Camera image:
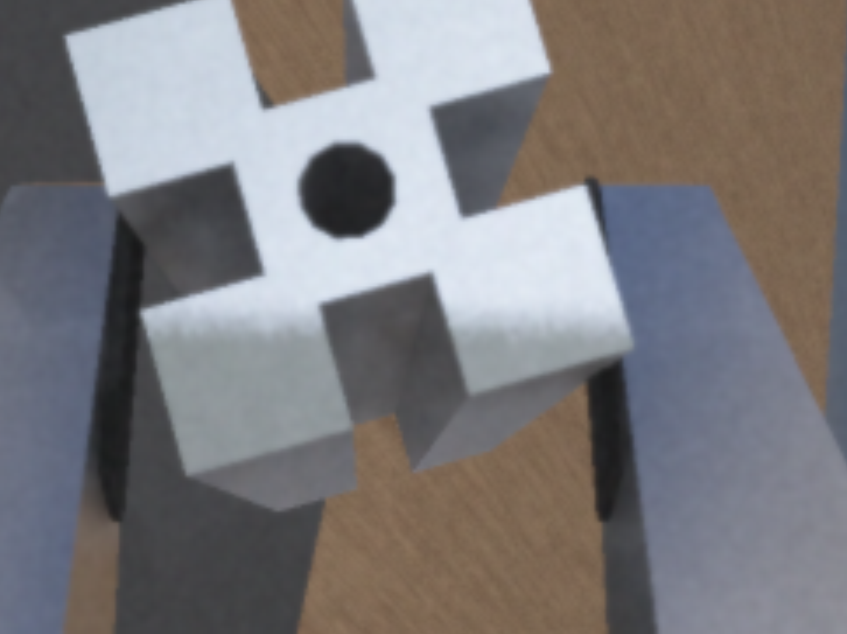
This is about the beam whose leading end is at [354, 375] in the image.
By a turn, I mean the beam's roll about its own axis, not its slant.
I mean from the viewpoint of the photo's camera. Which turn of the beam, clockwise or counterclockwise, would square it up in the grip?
Clockwise

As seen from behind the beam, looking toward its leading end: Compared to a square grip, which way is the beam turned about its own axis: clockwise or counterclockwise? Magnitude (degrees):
16° counterclockwise
